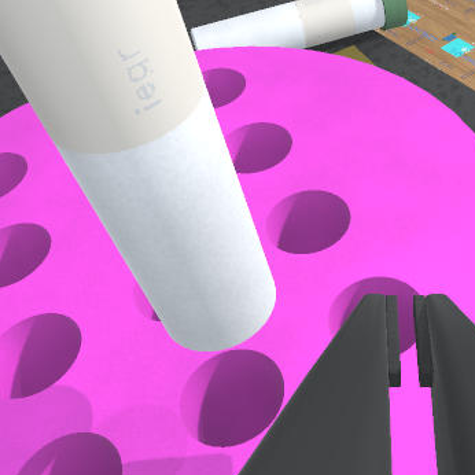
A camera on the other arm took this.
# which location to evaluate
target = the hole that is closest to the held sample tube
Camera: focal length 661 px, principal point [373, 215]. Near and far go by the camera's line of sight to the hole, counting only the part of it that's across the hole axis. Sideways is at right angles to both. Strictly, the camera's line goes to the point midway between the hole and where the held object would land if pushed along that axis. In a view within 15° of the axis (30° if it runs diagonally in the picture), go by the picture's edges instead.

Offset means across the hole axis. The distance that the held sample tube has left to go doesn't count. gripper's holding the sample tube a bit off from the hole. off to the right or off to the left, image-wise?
to the right
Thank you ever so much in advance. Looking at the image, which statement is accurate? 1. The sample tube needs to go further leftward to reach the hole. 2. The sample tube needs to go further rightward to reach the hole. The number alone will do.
1
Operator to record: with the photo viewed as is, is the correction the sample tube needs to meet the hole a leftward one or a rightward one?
Leftward
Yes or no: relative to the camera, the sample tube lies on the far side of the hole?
Yes
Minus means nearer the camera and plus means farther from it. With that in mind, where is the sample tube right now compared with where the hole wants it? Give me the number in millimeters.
+3 mm
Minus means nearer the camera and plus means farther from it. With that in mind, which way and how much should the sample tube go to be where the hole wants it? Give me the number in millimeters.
-3 mm
